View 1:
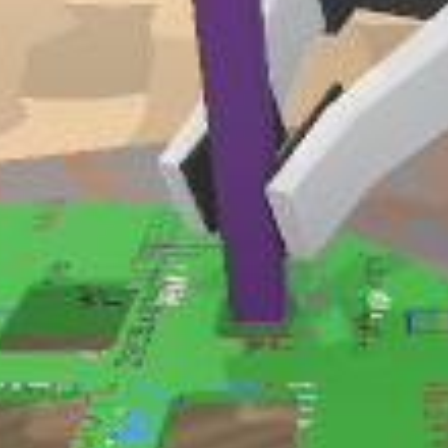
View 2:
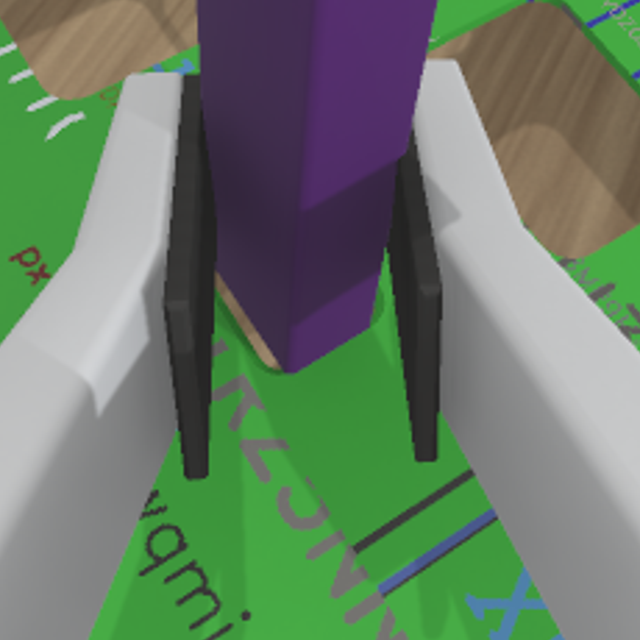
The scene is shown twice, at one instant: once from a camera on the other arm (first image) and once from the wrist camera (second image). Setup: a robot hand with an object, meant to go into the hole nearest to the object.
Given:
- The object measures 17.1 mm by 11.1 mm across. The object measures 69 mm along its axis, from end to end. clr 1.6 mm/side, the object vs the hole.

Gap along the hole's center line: 0.5 mm
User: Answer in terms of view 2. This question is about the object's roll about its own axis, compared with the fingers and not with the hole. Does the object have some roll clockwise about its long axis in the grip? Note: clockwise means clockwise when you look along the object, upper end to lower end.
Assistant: No
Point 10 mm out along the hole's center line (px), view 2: [280, 227]
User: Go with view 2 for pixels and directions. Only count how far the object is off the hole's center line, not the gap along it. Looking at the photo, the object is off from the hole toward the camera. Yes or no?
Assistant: Yes
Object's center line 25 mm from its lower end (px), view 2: [296, 180]
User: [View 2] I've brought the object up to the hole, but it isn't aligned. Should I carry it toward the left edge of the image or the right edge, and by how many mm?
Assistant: The left edge, 0.8 mm
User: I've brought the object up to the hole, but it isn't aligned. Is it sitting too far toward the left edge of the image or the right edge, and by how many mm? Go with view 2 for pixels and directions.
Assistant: The right edge, 0.8 mm
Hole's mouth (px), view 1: [255, 313]
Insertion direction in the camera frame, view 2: [-0.07, 0.56, 0.83]
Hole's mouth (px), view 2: [281, 268]
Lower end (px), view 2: [289, 290]
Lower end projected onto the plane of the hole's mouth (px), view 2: [289, 292]
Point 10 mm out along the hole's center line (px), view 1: [252, 270]
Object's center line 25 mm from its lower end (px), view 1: [248, 193]
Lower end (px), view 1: [260, 305]
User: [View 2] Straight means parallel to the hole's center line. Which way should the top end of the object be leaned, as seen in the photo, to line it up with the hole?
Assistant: Left
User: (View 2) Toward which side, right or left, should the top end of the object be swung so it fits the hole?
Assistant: left
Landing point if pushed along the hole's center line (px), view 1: [260, 307]
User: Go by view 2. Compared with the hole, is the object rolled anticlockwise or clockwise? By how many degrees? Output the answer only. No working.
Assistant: Anticlockwise, 1°
